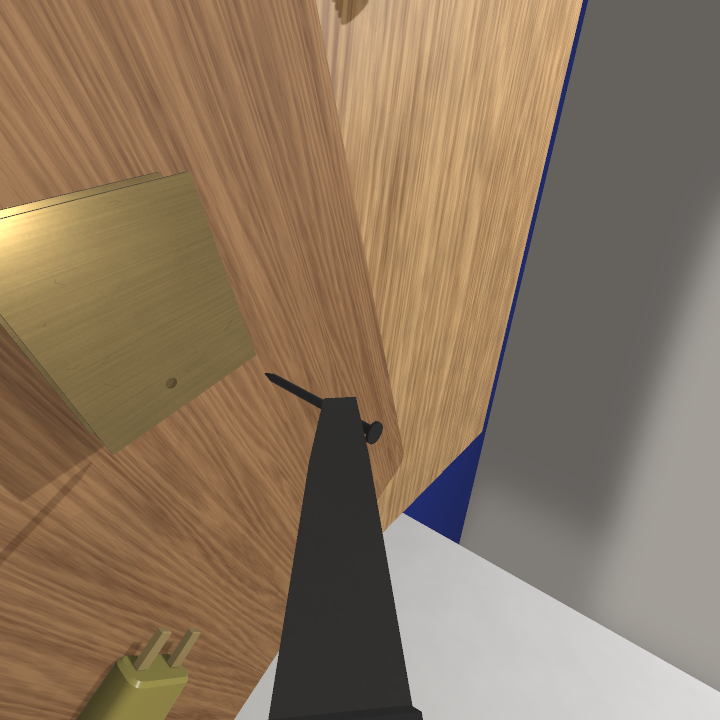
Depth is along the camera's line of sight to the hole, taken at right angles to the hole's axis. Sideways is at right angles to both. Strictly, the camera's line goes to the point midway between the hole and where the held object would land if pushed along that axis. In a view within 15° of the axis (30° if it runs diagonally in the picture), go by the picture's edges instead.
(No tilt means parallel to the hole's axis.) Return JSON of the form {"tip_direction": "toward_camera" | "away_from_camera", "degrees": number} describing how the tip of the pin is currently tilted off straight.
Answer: {"tip_direction": "away_from_camera", "degrees": 2.7}
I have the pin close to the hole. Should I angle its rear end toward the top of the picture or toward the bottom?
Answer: Top
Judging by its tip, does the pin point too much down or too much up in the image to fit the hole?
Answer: up
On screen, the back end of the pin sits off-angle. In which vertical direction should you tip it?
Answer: Up
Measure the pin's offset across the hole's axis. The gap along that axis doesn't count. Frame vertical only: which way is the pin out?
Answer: Toward the top
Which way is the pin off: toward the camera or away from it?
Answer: Away from the camera, 16.0 mm.
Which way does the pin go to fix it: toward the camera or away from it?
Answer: Toward the camera, 16.0 mm.
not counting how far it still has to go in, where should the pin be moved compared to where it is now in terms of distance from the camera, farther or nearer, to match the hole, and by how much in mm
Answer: nearer, 16.0 mm
